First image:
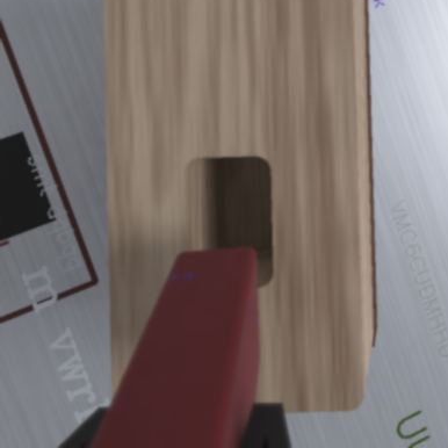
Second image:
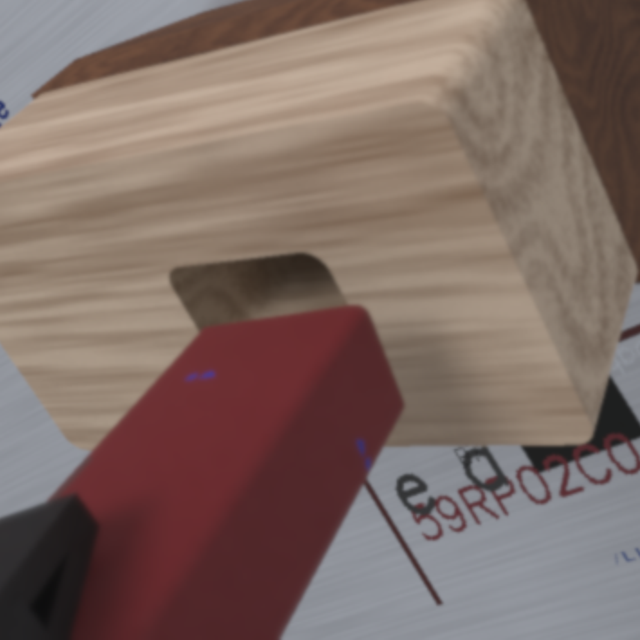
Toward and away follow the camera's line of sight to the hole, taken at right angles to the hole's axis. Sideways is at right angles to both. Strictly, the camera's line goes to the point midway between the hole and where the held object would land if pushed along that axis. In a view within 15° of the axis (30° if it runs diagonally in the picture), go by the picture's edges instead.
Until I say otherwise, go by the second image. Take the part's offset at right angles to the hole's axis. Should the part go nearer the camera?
No
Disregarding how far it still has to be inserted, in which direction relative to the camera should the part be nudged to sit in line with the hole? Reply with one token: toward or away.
away
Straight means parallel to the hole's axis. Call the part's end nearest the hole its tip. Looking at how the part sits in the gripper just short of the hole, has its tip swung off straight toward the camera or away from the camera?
Its tip has swung 11° away from the camera.
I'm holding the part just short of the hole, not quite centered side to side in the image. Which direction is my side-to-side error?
Rightward.
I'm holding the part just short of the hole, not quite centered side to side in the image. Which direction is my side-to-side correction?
Leftward.
